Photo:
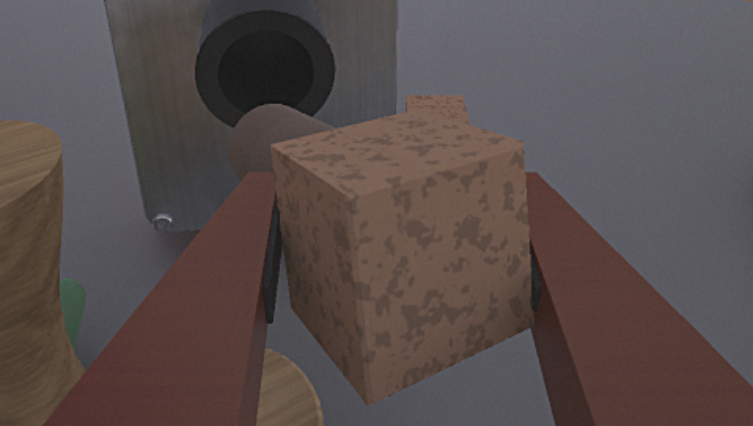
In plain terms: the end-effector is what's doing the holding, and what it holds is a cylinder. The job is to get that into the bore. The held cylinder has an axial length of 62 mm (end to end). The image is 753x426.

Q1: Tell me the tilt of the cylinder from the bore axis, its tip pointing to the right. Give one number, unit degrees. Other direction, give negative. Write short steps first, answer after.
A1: Tip at [271, 147]
50 mm back along its center line: [395, 230]
If it were straight, that would be at [288, 350]
The difference has a component of 116.8 px to the right
At about 7.47 px/mm, that's 116.8 / 7.47 = 15.6 mm
Its tail end leans asin(15.6 / 50) = 18° that way, so its tip points to the left
Final answer: -18
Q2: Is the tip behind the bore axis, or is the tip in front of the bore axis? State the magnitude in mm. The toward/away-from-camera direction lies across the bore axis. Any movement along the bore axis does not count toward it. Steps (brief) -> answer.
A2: Tip at [271, 147], bore at [266, 74]
Gap along the axis ≈ 24.2 mm
Pushed straight in, it lands at [266, 93]
Its miss has a component of 19.0 px away from the viewer
Scale that way ≈ 3.66 px/mm
Offset = 19.0 / 3.66 = 5.2 mm
Final answer: 5.2 mm behind
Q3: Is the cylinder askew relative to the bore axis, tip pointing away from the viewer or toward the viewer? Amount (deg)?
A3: 17° away
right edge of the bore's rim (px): [313, 70]
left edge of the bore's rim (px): [218, 79]
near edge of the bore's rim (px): [262, 30]
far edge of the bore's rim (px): [270, 116]
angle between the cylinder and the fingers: 37°
